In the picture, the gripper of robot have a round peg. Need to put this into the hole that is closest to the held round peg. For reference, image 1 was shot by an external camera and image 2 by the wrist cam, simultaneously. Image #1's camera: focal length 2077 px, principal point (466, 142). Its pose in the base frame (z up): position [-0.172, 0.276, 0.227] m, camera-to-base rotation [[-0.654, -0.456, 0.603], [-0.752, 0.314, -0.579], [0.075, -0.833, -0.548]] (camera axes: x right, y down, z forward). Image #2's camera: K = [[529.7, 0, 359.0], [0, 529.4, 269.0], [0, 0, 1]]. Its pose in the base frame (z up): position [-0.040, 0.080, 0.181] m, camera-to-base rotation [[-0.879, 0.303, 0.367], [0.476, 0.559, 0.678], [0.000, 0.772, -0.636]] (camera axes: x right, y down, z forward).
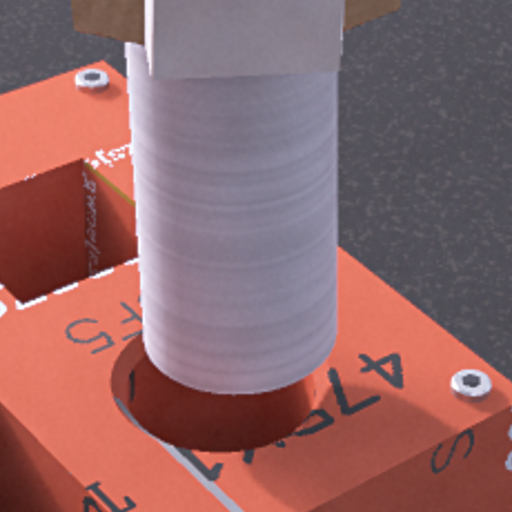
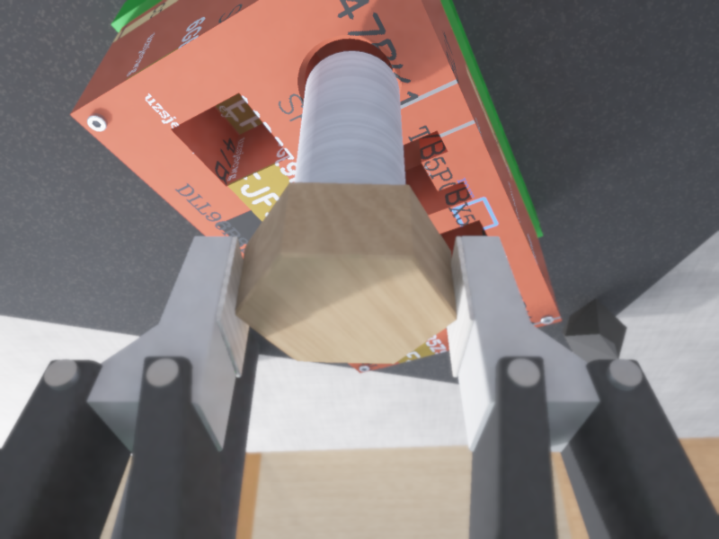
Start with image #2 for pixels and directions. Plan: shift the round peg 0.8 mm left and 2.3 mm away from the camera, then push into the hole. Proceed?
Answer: Not yet. Tilt the round peg's rear end 2 degrees towards the camera, pivoting on its tip. Then make that move, and push it straight in.
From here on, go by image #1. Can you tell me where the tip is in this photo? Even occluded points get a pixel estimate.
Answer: (240, 332)
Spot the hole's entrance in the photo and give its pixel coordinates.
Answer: (221, 378)
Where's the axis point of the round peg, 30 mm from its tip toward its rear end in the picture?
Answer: (235, 140)
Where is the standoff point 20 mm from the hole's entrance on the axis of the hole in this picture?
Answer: (223, 257)
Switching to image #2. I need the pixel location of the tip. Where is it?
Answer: (352, 94)
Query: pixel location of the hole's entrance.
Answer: (349, 85)
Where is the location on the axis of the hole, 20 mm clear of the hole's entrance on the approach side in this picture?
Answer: (348, 128)
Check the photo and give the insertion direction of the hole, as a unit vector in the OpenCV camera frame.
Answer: [0.00, -0.77, 0.64]
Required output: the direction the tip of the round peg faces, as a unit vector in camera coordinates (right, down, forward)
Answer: [0.01, -0.79, 0.61]
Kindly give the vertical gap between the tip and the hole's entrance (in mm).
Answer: 8.4 mm
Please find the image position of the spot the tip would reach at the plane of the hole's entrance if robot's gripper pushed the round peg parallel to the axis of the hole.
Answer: (352, 78)
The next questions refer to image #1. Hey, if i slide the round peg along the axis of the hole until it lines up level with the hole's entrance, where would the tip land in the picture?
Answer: (239, 381)
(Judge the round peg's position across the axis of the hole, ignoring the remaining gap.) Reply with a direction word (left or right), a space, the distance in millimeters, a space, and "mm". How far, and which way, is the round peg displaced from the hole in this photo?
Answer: right 2.4 mm
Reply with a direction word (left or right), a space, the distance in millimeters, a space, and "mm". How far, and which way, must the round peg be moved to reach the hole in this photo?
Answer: left 2.4 mm
